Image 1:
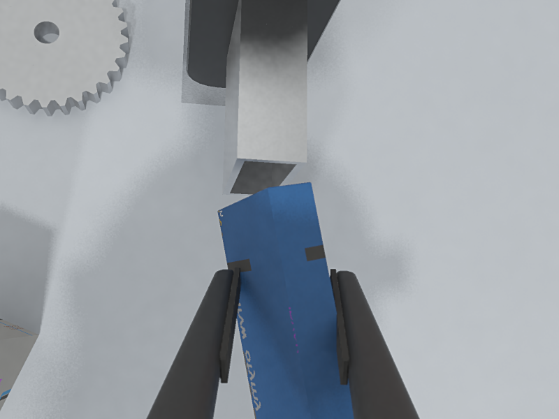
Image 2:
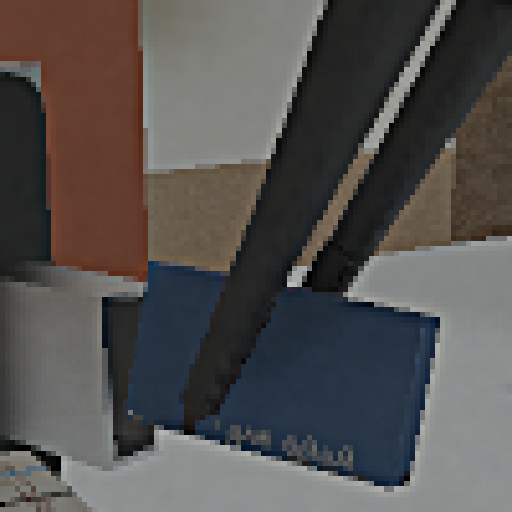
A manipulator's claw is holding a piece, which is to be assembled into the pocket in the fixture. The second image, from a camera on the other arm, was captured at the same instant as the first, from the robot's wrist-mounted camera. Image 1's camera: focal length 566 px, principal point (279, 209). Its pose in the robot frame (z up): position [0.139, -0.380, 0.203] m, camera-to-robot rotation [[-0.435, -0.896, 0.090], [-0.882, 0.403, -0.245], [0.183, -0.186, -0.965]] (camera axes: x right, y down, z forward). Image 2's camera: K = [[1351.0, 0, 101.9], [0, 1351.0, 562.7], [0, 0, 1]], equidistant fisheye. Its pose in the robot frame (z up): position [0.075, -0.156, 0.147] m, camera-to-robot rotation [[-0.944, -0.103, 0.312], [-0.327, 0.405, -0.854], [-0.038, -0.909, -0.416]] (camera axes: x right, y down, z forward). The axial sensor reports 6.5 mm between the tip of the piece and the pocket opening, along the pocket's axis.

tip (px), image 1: (259, 197)
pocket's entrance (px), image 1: (259, 180)
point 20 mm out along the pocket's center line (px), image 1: (258, 259)
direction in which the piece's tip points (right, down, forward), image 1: [-0.19, -0.98, 0.08]
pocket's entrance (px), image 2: (132, 377)
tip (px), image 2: (148, 340)
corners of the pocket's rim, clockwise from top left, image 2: (108, 305), (149, 294), (153, 446), (114, 460)
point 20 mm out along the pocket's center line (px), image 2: (203, 396)
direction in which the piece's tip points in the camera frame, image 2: [-0.83, -0.27, 0.48]
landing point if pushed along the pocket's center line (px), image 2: (126, 335)
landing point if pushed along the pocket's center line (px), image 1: (260, 170)
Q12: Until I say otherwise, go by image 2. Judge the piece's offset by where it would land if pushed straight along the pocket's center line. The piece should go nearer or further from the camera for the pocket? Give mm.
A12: Further, 5 mm.
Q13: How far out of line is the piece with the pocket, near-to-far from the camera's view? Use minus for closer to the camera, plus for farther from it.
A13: -5 mm
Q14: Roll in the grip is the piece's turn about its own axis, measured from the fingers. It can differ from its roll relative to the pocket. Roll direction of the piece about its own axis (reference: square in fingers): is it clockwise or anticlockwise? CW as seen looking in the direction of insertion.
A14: clockwise
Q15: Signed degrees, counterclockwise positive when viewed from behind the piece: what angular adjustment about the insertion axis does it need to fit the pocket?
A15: +14
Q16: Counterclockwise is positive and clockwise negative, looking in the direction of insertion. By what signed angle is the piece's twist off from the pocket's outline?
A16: -14°
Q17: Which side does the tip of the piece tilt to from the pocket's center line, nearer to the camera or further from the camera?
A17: nearer
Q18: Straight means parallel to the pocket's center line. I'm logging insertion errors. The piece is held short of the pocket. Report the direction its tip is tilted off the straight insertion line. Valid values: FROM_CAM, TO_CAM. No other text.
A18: TO_CAM
